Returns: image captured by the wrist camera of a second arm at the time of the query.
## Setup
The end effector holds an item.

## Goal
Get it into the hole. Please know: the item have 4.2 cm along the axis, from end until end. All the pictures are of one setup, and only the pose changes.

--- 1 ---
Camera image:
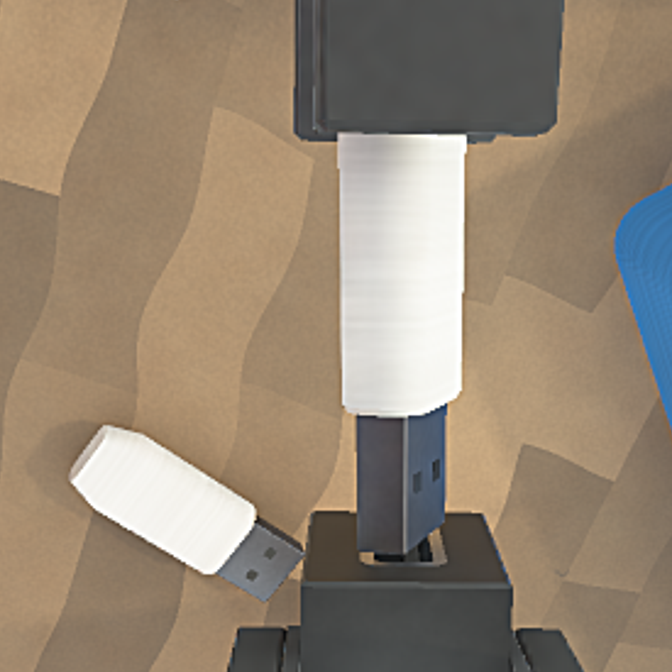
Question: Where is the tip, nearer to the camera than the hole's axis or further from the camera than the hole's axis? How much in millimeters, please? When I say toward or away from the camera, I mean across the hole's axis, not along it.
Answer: 2.0 mm nearer

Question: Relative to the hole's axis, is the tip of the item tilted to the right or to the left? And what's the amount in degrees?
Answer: 1° right

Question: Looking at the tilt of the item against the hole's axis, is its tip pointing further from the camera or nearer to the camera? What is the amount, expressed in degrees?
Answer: 0°

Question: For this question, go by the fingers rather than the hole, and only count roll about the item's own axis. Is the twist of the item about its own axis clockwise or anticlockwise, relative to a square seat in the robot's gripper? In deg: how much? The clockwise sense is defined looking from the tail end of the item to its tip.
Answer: 27° clockwise
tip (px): (402, 537)
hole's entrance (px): (401, 543)

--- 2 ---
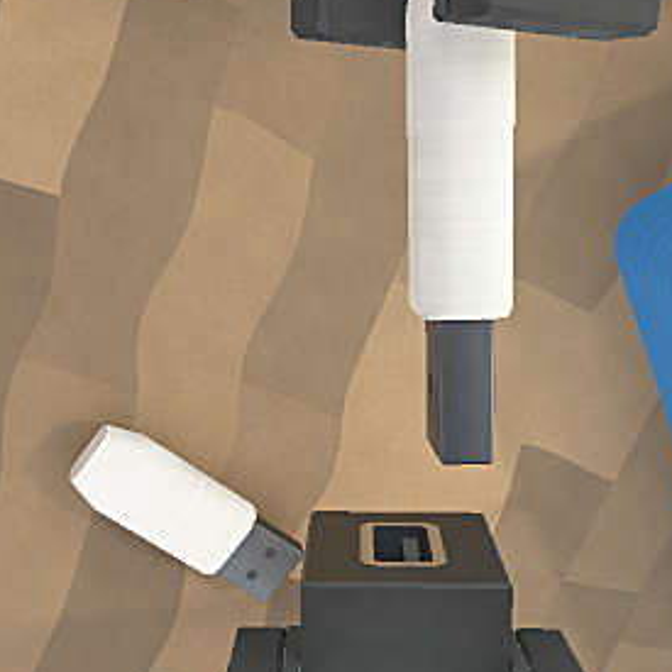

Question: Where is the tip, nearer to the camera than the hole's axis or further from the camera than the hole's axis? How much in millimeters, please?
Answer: 0.7 mm nearer

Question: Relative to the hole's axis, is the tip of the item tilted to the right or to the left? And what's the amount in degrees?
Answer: 2° right

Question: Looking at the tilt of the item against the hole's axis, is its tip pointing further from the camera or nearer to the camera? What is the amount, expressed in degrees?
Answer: 0°
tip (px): (458, 451)
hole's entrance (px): (401, 543)

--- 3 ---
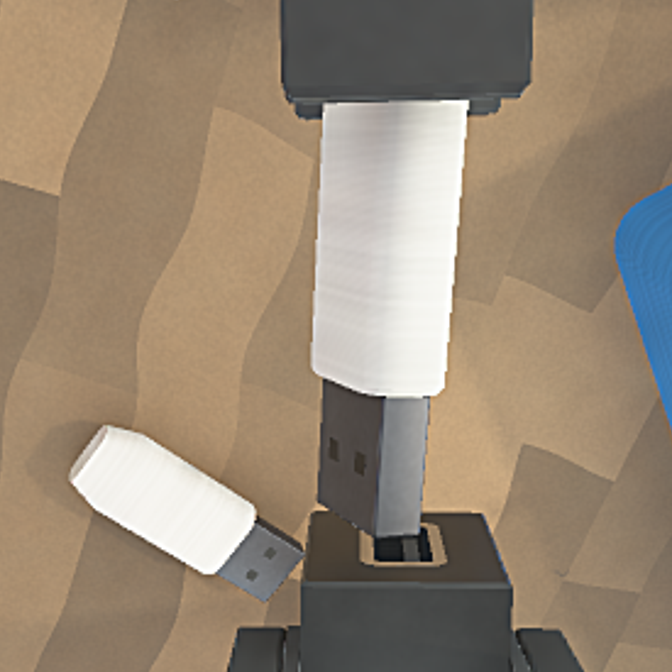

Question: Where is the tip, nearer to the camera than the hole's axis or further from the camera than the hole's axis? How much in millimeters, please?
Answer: 4.0 mm nearer

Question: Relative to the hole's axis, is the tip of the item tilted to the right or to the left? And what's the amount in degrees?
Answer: 3° left

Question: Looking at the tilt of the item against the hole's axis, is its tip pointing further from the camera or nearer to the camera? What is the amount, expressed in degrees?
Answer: 1° further
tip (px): (366, 519)
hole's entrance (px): (401, 543)

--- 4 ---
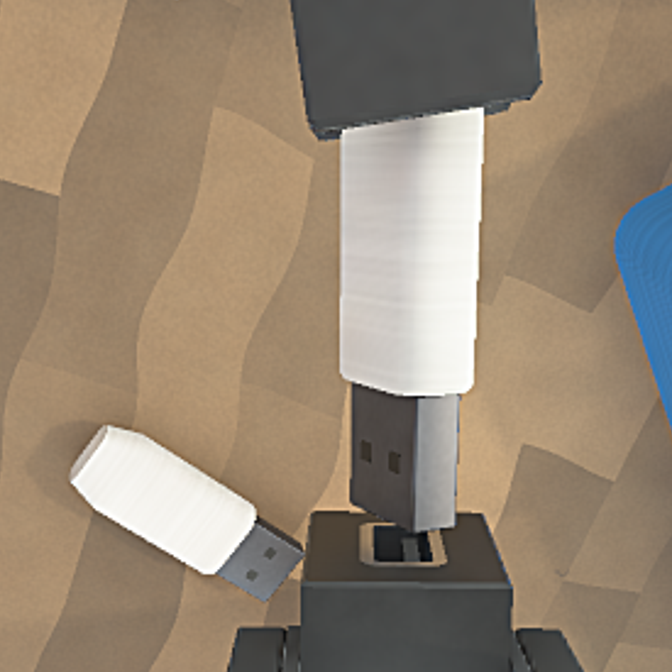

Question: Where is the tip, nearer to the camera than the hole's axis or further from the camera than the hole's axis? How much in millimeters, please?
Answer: 0.3 mm further

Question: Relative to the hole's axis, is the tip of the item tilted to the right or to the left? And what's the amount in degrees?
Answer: 0°

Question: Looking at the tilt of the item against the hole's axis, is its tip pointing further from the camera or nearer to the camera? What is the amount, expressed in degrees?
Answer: 0°

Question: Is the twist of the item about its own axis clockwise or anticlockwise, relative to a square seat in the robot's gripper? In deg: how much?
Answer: 28° anticlockwise
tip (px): (400, 516)
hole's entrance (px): (401, 543)

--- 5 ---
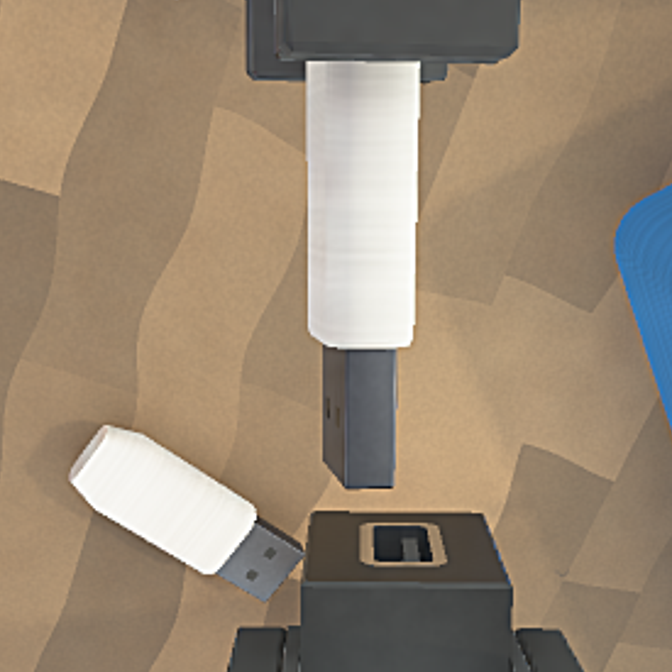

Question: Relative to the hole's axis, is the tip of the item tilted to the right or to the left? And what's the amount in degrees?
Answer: 0°

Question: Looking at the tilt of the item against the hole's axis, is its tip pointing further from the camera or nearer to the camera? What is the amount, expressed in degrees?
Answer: 0°
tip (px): (357, 474)
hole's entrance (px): (401, 543)

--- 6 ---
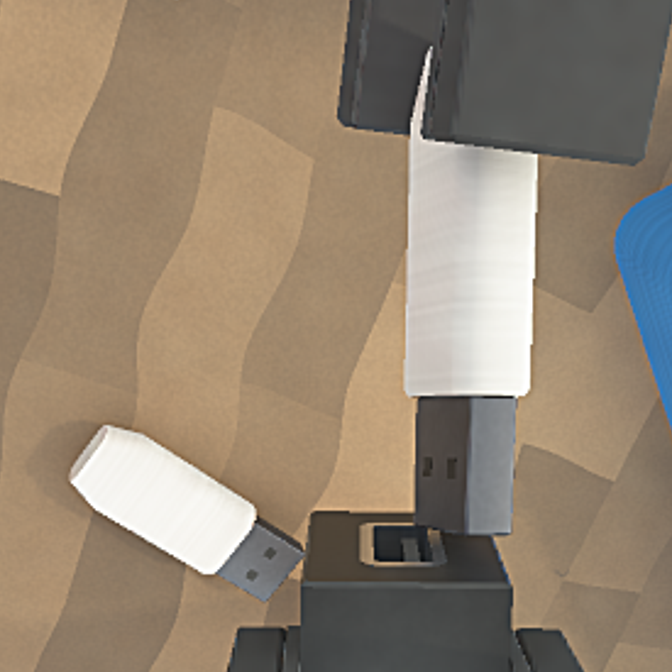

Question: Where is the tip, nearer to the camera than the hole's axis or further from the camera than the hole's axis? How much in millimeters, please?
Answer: 0.2 mm nearer

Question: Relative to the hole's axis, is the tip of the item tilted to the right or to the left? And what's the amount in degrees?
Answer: 0°

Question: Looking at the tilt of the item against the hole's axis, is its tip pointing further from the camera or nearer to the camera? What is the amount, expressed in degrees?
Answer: 10° nearer

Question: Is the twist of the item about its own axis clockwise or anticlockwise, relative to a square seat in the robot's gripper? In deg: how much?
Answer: 0°
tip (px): (460, 530)
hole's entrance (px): (401, 543)

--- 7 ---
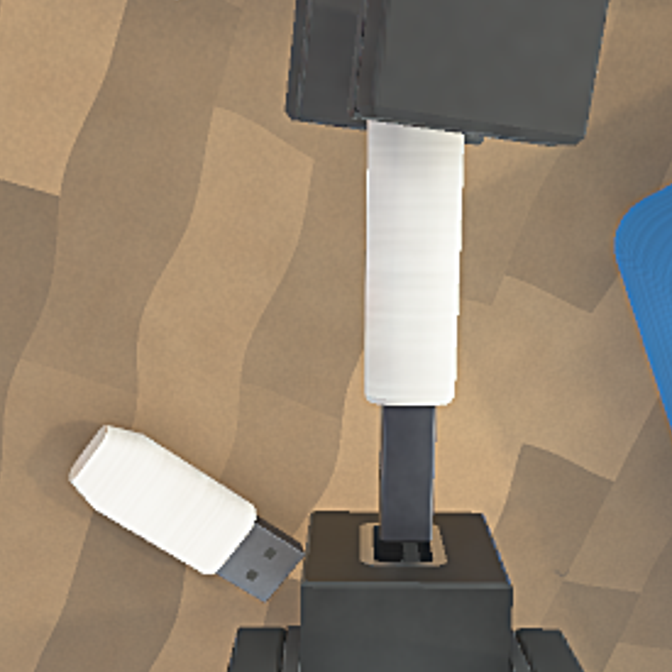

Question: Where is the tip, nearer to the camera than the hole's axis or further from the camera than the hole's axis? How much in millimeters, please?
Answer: 0.1 mm further

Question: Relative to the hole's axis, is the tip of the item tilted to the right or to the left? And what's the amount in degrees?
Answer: 0°

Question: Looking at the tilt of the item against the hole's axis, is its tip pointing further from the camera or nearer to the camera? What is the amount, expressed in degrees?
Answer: 0°

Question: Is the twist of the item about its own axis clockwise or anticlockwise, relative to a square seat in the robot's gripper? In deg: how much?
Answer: 17° clockwise
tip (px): (403, 525)
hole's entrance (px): (401, 543)

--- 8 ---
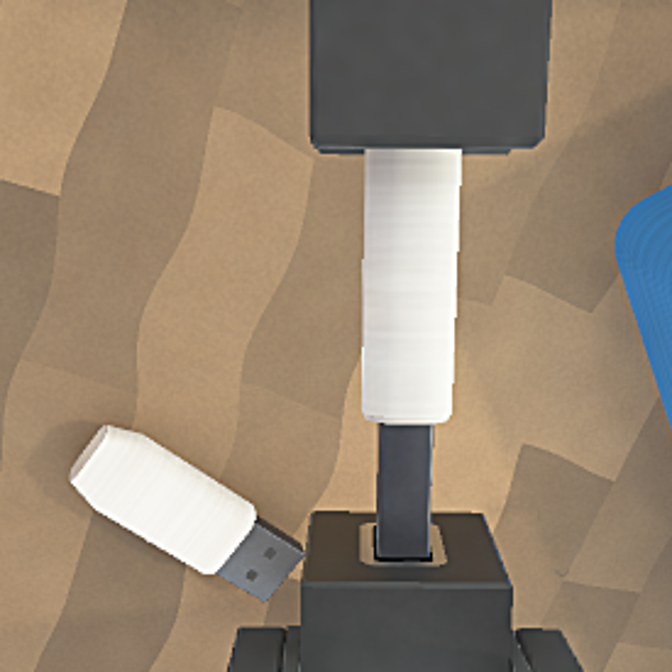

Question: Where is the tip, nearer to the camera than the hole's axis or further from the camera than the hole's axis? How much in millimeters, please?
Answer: 0.0 mm

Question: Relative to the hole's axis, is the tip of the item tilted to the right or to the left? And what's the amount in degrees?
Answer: 0°

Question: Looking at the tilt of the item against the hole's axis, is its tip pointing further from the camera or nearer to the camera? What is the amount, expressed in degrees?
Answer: 0°

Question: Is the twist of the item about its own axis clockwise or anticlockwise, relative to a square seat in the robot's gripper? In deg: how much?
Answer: 0°
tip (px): (401, 541)
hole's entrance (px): (401, 543)
